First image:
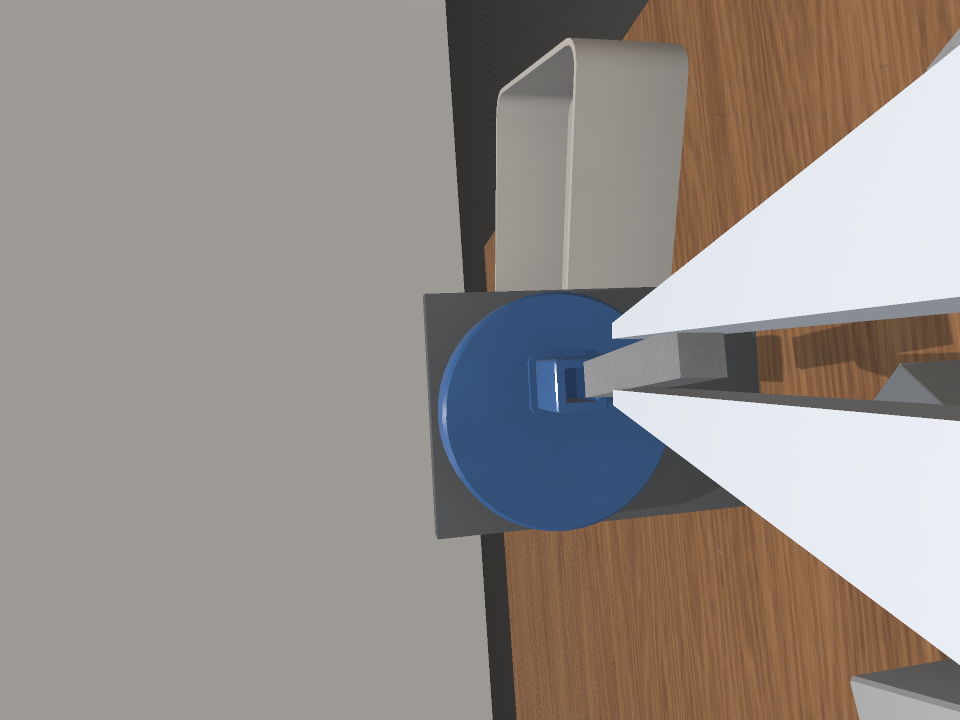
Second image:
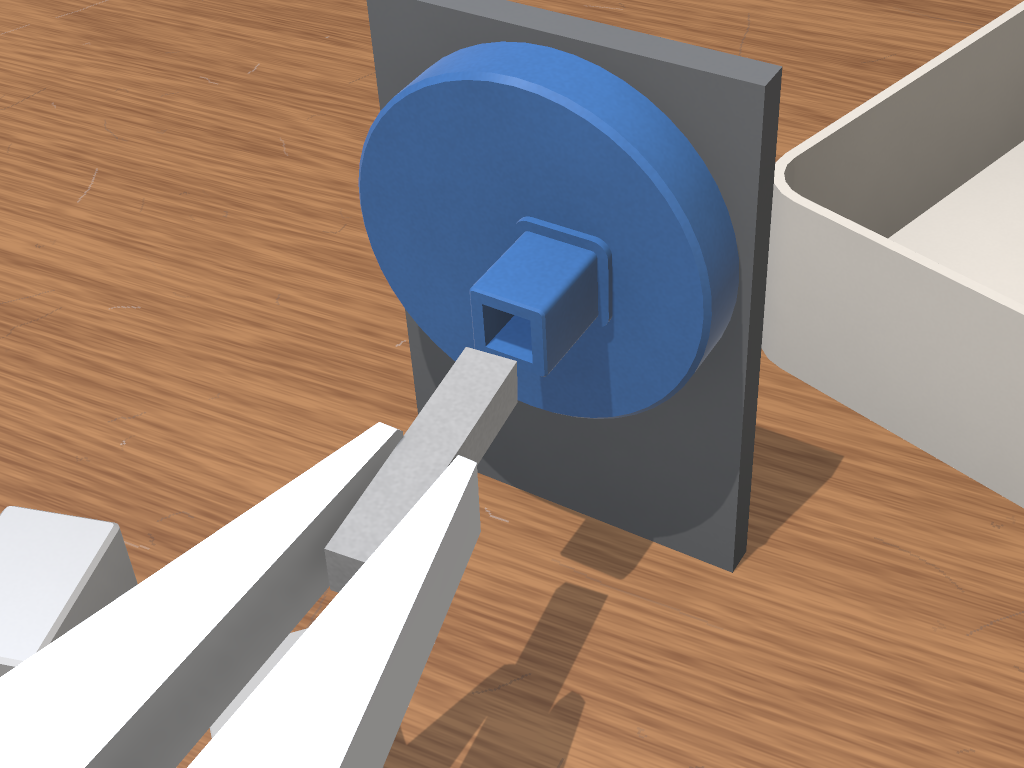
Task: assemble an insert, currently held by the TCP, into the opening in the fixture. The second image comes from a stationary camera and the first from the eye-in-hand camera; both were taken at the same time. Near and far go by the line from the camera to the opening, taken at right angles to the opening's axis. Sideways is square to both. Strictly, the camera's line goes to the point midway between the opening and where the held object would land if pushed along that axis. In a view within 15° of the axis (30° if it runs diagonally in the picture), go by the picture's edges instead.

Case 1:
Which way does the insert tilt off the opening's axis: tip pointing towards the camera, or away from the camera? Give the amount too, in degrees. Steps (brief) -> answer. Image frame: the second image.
If it were straight, the insert would be seen about 52° from end-on
It's seen about 48° from end-on
Its tail end leans 52 - 48 = 4° towards the camera, so its tip points away from the camera
Answer: away, 4°
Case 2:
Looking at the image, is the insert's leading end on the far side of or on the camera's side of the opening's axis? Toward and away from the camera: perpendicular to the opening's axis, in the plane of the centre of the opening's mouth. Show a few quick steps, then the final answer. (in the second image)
The second image: tip at [492, 374], opening at [507, 333]
The first image: tip at [601, 379], opening at [581, 384]
Let g be the gap along the axis, d the offset away from the second image's camera, and s the offset to the right in the second image
s ≈ 2.5 mm
In the second image it looks 6.4 mm out along the axis: 0.77 g + 0.64 d = 6.4
In the first image it looks 4.6 mm out along the axis: 0.35 g + 0.84 d + 0.4 s = 4.6
Solving: g = 7.3 mm, d = 1.3 mm
Answer: far side
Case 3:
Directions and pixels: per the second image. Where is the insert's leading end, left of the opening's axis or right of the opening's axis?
right
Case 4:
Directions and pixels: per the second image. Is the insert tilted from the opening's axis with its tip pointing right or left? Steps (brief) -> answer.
Tip at [492, 374]
30 mm back along its center line: [406, 502]
If it were straight, that would be at [384, 495]
The difference has a component of 21.0 px right
At about 6.89 px/mm, that's 21.0 / 6.89 = 3.0 mm
Its tail end leans asin(3.0 / 30) = 6° that way, so its tip points left
Answer: left
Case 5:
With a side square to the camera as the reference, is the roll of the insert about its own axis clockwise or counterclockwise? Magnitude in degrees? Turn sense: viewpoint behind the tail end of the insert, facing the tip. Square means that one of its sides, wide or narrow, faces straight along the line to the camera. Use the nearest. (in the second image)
counterclockwise, 26°
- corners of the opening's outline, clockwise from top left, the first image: [564, 368], [597, 366], [599, 401], [566, 403]
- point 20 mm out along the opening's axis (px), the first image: [613, 387]
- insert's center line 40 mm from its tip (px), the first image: [685, 356]
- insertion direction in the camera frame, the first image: [-0.19, 0.01, 0.98]
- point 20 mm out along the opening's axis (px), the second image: [439, 408]
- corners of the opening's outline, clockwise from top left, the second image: [482, 304], [530, 320], [532, 363], [485, 346]
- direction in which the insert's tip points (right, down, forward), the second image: [0.40, -0.62, 0.68]
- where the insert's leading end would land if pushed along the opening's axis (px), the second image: [515, 348]
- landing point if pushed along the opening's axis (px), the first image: [590, 378]
